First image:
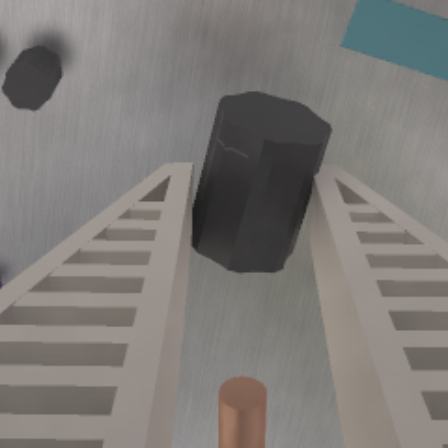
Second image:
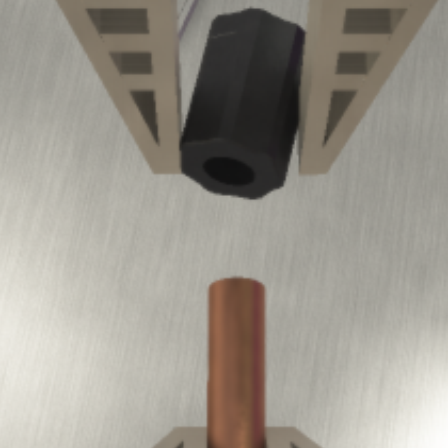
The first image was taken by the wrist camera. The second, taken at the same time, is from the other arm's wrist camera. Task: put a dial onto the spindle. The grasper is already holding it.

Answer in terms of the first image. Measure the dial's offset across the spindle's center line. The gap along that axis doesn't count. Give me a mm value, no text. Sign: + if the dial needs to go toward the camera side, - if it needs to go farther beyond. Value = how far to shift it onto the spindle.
7.7
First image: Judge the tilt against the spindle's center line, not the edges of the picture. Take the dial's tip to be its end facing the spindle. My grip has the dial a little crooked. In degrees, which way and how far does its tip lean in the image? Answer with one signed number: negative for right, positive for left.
12°
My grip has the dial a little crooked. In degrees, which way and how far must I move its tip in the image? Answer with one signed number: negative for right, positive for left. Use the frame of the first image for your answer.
-12°
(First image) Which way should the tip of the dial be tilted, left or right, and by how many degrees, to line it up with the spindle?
Right, 12 degrees
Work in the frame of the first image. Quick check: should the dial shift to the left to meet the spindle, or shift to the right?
It should shift to the right.
